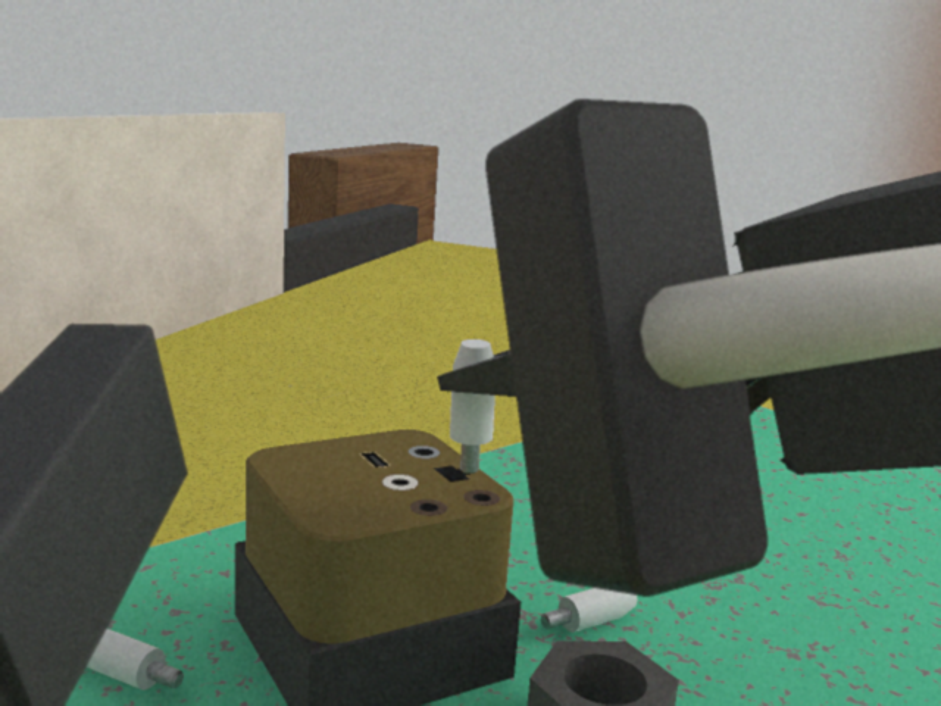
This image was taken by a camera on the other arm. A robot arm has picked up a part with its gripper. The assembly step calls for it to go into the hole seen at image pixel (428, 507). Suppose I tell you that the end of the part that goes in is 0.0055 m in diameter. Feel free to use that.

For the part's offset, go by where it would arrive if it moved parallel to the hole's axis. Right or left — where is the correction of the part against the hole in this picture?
Left
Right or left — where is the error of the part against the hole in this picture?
Right
